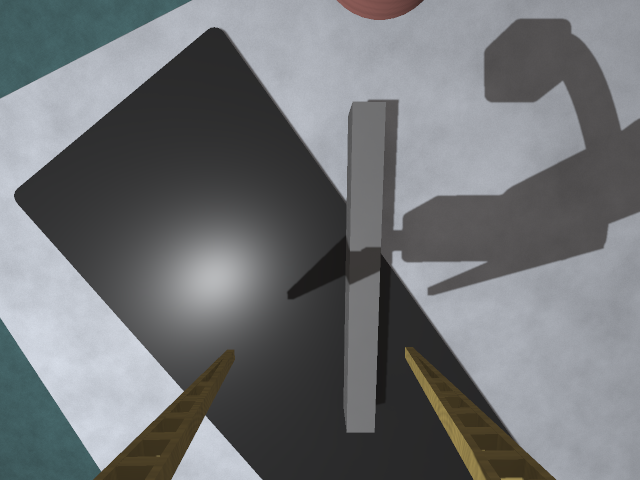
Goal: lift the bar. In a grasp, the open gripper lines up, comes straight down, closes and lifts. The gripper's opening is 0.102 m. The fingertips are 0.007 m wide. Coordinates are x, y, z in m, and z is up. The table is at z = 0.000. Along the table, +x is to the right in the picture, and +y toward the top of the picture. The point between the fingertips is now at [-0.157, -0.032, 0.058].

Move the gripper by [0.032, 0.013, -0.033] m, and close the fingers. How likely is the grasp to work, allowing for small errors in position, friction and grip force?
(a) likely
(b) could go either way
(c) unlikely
b

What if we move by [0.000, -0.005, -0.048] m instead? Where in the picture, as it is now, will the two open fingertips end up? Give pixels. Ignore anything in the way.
[255, 325] and [383, 323]

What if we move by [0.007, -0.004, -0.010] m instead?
[251, 351] and [410, 348]

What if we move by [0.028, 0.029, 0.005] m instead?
[279, 310] and [460, 308]
